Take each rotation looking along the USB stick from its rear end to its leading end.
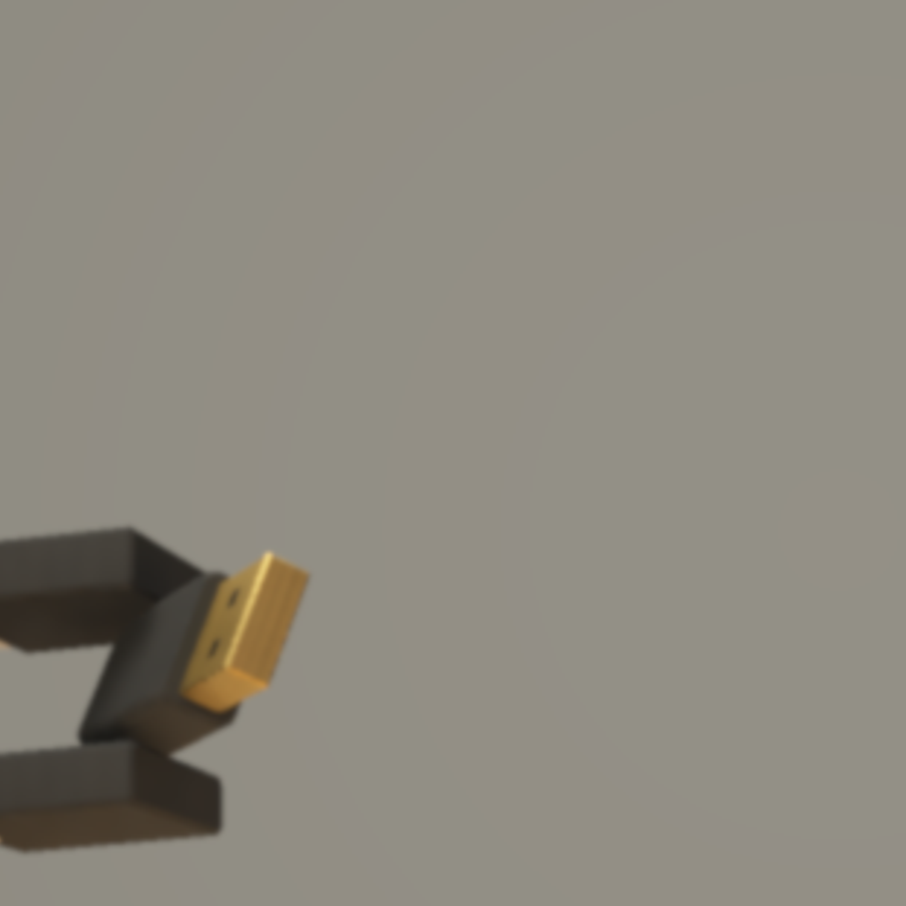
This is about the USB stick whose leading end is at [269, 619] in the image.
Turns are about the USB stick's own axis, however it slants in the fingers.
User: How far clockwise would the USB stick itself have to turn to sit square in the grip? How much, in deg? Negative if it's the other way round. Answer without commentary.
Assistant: 21
